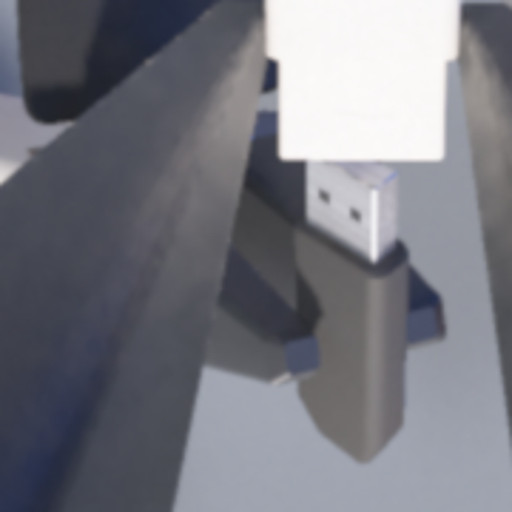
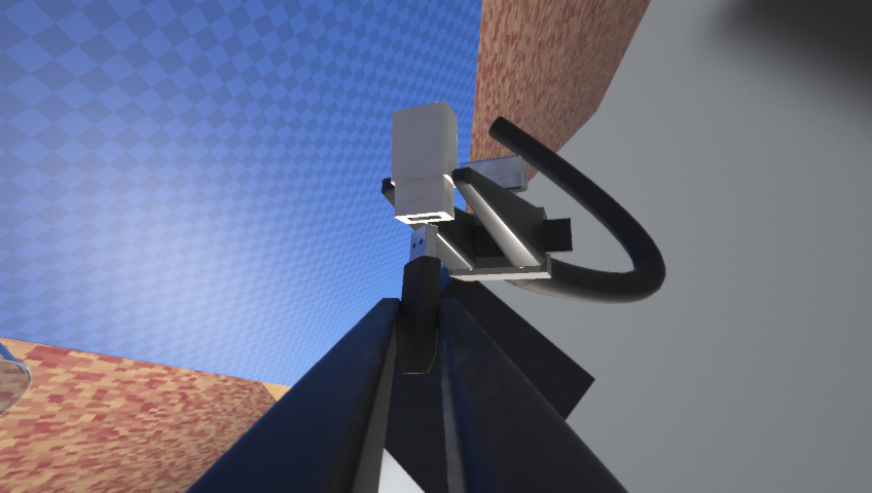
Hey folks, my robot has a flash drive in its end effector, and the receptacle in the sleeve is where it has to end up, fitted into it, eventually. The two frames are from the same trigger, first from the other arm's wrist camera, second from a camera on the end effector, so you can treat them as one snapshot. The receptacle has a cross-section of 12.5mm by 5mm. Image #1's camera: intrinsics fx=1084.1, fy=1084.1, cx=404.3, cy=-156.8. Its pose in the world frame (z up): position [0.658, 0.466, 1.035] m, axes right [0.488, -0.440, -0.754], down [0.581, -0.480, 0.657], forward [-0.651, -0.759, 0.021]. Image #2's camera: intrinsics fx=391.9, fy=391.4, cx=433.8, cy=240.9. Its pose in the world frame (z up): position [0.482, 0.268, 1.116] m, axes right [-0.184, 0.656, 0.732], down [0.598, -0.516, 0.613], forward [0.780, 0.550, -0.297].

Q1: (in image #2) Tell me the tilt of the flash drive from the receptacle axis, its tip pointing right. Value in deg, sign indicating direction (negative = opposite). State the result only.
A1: 3
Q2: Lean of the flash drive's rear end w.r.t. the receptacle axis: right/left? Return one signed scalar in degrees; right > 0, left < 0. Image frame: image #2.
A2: -3
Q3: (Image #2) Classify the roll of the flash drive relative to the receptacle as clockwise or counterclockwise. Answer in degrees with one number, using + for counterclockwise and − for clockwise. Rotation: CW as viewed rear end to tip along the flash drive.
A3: 40
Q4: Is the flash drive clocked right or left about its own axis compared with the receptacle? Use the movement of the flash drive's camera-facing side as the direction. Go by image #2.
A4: Left
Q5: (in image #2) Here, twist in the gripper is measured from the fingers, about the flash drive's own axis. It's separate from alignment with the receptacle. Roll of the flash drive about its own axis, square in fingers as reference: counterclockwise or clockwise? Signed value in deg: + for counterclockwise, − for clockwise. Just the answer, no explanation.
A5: -28
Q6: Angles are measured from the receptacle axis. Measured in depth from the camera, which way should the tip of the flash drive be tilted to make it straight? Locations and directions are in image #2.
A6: Toward the camera
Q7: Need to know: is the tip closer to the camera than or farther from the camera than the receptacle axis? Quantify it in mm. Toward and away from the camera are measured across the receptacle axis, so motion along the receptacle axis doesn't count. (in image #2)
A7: Closer, 4.2 mm
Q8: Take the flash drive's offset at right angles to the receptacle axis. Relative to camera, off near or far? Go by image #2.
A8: Near
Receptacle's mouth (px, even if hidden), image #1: (362, 135)
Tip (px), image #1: (351, 160)
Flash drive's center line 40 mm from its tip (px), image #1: (350, 393)
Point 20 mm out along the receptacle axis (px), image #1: (361, 281)
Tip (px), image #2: (424, 229)
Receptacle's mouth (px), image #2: (424, 218)
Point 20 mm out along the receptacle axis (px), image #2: (424, 272)
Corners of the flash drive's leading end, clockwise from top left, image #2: (411, 233), (426, 222), (438, 226), (422, 236)
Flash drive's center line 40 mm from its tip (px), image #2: (416, 346)
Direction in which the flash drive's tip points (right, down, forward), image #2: [0.06, -0.93, 0.35]
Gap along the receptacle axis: 5.3 mm
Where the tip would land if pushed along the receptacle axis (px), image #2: (424, 215)
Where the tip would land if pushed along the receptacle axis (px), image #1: (351, 121)
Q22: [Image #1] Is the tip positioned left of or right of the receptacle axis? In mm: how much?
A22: Left, 1.4 mm
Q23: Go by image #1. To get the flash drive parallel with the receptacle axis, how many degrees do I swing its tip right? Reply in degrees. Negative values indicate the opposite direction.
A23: 0
